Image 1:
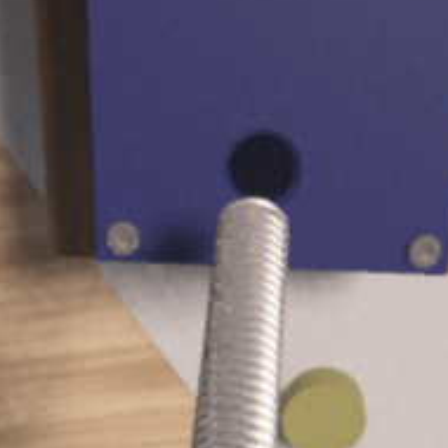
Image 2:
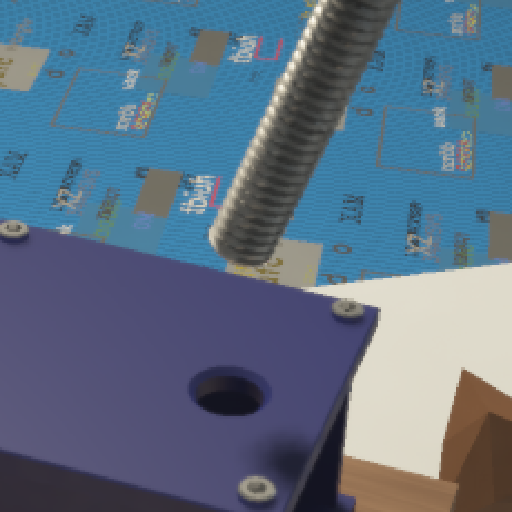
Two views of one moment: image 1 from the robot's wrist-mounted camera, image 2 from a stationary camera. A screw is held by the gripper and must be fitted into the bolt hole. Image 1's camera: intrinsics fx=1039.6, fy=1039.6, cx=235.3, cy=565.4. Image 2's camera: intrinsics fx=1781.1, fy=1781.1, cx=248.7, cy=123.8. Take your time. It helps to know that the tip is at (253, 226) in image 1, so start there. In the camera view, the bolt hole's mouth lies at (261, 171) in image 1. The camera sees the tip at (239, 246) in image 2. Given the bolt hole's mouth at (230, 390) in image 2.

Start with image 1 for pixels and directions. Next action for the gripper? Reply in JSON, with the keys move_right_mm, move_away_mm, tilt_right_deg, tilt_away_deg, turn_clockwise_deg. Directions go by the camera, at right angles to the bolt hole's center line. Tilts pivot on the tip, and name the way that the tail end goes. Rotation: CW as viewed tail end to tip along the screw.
{"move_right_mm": 1.6, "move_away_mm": 0.1, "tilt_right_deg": 4, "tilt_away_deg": -18, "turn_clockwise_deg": 0}
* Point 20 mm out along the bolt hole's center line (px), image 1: (262, 204)
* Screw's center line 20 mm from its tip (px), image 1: (246, 308)
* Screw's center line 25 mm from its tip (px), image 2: (291, 138)
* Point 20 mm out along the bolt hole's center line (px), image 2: (237, 299)
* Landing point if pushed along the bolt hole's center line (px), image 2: (227, 395)
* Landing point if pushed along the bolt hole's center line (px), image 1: (252, 171)
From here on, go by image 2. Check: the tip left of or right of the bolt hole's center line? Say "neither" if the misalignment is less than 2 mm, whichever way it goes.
neither
